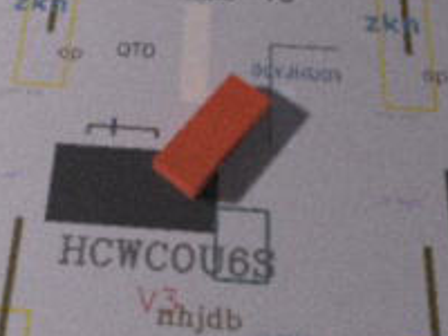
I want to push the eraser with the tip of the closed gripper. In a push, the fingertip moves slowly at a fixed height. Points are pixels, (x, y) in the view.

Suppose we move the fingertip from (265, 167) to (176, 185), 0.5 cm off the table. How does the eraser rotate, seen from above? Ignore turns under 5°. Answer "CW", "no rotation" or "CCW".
CW
